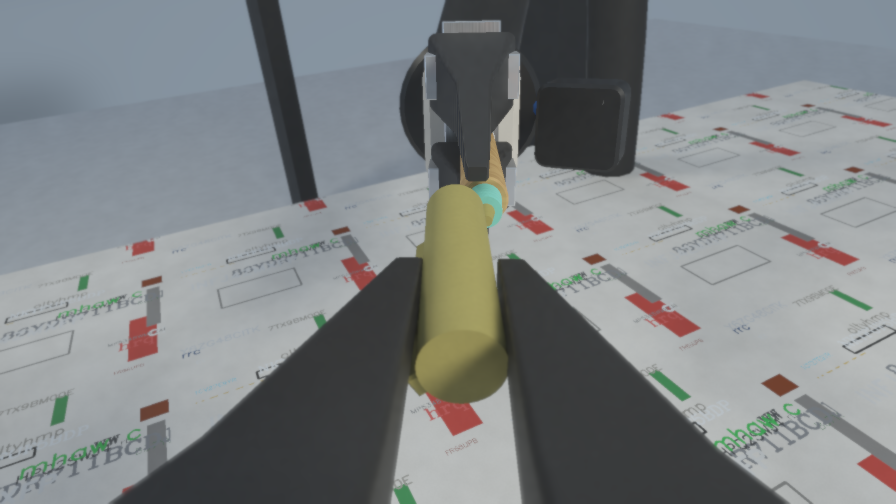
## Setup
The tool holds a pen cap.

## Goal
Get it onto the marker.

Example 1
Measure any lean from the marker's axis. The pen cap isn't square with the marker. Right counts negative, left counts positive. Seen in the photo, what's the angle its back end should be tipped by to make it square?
1.7°
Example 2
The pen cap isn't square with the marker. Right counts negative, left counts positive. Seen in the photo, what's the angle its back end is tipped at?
-1.7°
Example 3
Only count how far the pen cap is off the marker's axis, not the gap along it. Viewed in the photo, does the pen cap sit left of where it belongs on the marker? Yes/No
Yes
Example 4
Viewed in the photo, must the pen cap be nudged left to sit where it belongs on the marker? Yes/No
No
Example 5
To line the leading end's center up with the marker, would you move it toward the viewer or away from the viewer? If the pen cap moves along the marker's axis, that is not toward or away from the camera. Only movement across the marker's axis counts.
away
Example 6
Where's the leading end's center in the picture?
(455, 210)
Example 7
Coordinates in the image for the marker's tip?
(486, 221)
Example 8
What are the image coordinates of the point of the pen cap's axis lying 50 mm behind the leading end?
(461, 337)
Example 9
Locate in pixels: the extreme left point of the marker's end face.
(480, 221)
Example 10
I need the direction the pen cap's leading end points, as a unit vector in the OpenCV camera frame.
[-0.01, -0.46, 0.89]
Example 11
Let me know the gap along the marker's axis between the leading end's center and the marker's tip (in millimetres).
1.6 mm
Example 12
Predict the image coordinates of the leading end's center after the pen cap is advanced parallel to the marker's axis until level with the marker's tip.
(455, 208)
